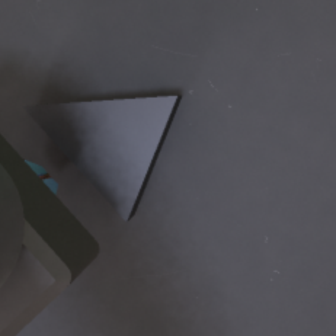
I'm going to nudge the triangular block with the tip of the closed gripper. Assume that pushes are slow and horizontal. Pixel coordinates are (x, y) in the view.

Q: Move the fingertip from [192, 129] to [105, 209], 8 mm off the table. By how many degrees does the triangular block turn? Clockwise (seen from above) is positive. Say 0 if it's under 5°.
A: 21
